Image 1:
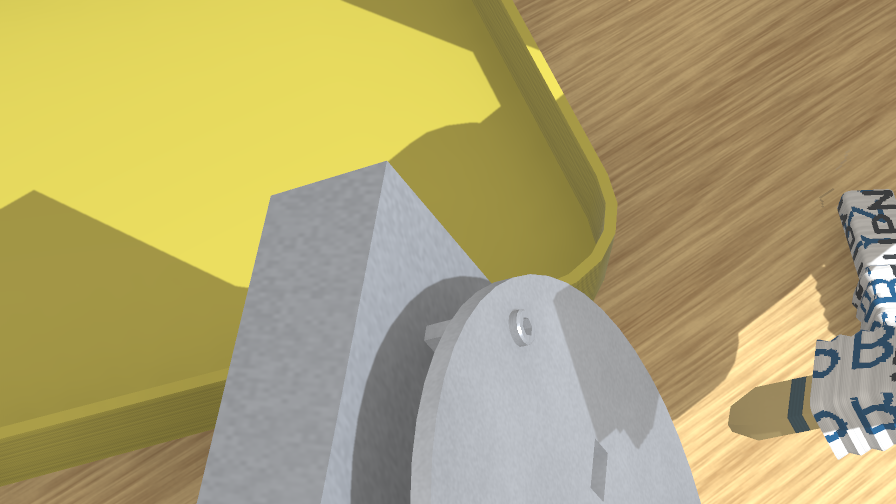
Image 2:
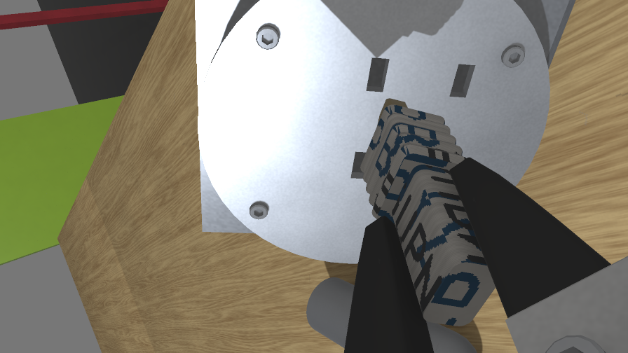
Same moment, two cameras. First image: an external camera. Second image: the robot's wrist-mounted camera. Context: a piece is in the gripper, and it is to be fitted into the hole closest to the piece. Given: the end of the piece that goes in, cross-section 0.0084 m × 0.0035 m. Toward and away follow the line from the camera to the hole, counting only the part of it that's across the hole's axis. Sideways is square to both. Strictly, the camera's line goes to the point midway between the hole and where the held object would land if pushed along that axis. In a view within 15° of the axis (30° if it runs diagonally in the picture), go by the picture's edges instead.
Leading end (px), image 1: (731, 418)
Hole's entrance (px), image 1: (599, 470)
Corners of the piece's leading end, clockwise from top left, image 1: (730, 406), (734, 413), (732, 431), (727, 424)
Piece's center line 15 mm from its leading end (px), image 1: (820, 400)
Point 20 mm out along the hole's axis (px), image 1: (711, 448)
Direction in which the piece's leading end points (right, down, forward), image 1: [-0.85, 0.23, 0.46]
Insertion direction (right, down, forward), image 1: [-0.85, 0.23, 0.46]
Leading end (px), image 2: (386, 107)
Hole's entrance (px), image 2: (377, 75)
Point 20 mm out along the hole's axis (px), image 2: (392, 109)
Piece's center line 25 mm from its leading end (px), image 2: (411, 170)
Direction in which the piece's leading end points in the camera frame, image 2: [-0.07, -0.57, 0.82]
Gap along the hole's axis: 24.6 mm
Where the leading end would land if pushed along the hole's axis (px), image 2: (369, 64)
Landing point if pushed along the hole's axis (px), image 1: (592, 447)
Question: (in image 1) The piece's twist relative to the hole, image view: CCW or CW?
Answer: CW
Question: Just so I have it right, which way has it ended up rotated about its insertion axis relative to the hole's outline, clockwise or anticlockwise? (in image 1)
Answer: Clockwise
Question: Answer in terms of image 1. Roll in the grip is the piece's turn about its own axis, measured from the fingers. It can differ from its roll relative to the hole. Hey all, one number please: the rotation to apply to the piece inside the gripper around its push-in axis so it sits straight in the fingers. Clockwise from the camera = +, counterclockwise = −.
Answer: 30.1°
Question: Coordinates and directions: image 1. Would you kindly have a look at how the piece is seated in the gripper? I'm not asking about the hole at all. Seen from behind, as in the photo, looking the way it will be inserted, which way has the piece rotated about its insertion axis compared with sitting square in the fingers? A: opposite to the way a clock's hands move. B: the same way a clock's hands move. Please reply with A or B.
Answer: A
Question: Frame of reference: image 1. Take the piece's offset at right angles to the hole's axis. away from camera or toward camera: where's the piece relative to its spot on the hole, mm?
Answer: toward camera, 0.6 mm
